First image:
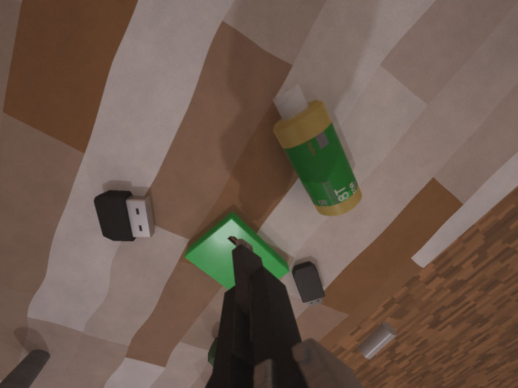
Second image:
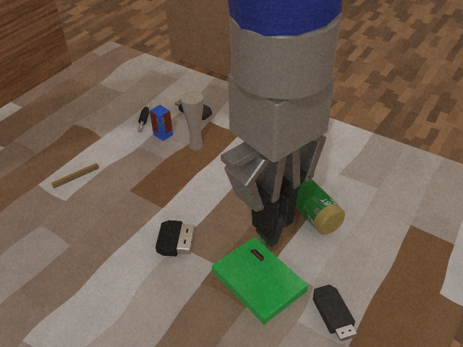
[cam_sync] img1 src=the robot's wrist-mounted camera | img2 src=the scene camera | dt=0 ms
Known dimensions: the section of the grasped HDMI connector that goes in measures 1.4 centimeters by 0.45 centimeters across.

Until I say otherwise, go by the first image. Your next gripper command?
Swing the grasped HDMI connector's tail end 8° to the left and 8° toward the viewer, pivoting on its tip. Move the grasped HDMI connector 5.8 mm to the left and 6.2 mm away from the viewer. Then push it straight in.
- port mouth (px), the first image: (236, 242)
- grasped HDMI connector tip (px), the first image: (245, 243)
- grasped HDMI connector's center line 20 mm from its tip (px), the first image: (249, 268)
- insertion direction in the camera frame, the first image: [-0.06, -0.39, 0.92]
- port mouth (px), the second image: (257, 254)
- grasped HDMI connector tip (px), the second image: (264, 242)
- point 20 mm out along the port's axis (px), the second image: (258, 239)
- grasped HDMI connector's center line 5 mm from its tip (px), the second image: (265, 239)
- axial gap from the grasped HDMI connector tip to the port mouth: 9.7 mm
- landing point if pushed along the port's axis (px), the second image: (264, 249)
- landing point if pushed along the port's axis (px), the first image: (245, 235)
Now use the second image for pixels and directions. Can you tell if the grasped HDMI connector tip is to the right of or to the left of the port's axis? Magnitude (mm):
right, 5.9 mm
